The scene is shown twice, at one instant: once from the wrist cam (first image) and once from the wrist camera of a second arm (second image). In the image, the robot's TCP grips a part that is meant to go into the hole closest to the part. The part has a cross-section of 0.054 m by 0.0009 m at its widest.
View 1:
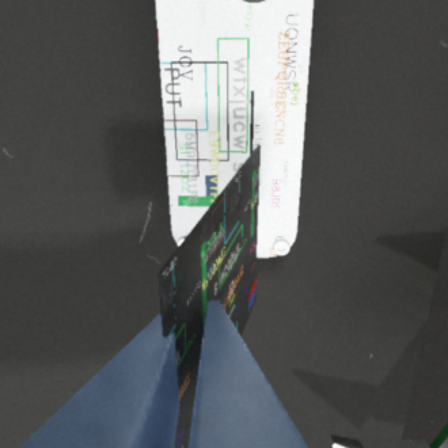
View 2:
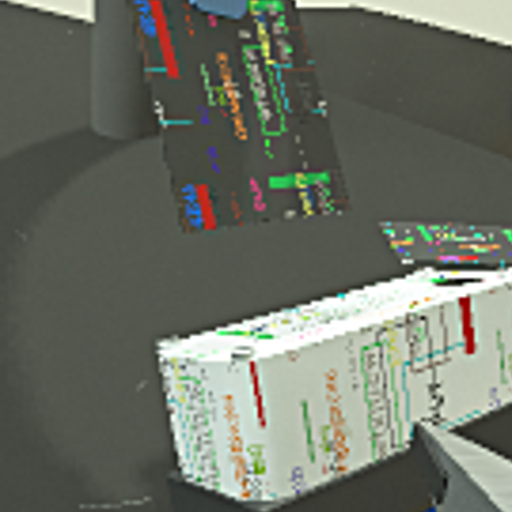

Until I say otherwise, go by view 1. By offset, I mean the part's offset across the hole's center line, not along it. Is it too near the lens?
No

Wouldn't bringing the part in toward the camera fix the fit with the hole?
Yes

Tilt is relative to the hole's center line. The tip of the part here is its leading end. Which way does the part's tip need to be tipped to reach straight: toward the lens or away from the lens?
Toward the lens, by 2.6°.

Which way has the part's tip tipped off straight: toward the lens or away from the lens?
Away from the lens, by 2.6°.

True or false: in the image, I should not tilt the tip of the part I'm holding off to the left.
False

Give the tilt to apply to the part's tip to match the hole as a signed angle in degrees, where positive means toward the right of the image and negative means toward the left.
-9.8°

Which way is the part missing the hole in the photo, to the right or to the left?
It's missing it to the right.

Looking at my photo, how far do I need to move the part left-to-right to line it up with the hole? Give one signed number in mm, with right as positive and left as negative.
-3.8 mm

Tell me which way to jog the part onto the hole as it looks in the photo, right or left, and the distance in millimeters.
Left, 3.8 millimeters
